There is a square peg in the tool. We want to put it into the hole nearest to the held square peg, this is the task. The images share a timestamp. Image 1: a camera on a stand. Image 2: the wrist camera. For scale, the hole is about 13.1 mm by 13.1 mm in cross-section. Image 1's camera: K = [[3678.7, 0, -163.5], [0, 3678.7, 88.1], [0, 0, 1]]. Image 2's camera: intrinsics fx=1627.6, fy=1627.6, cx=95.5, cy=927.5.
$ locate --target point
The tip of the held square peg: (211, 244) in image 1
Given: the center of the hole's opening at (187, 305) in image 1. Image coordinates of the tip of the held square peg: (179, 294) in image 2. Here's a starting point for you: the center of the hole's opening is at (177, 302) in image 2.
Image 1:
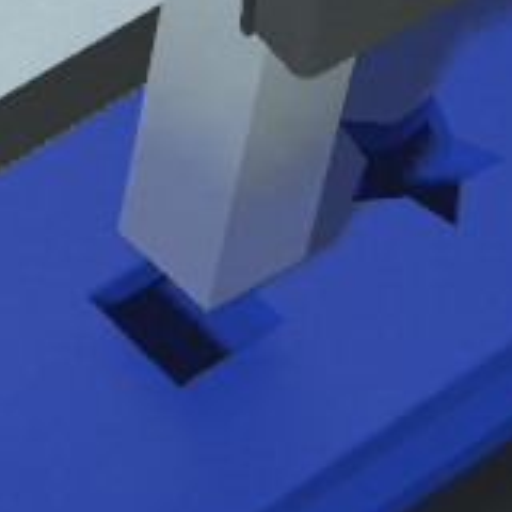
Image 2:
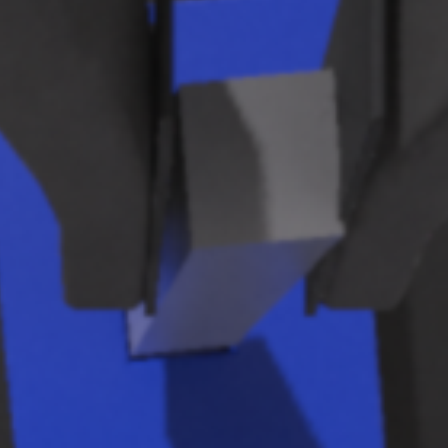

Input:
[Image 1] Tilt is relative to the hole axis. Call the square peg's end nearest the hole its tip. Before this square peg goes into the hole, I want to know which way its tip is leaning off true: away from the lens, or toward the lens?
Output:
Toward the lens

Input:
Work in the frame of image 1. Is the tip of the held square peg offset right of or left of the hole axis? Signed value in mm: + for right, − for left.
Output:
1

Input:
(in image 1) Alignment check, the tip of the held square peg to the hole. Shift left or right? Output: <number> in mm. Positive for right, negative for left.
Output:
-1

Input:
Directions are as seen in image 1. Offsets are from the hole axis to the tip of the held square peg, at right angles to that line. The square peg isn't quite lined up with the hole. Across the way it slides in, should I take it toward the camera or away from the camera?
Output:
toward

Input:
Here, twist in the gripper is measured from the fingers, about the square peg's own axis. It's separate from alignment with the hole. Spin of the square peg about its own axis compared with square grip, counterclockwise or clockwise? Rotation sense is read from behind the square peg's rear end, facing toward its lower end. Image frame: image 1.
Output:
Counterclockwise

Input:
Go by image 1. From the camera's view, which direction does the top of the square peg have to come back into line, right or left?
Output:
Left
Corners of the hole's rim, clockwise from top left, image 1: (90, 295), (193, 230), (283, 316), (180, 383)
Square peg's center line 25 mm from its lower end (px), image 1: (254, 48)
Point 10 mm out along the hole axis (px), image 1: (196, 240)
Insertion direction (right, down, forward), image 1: [-0.01, 0.65, 0.76]
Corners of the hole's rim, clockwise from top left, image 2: (119, 252), (225, 242), (235, 351), (130, 361)
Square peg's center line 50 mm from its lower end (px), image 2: (241, 193)
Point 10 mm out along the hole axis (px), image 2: (182, 276)
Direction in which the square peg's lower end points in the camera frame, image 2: [-0.06, -0.20, 0.98]
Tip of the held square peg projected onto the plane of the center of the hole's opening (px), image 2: (175, 315)
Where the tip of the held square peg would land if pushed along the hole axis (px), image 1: (202, 301)
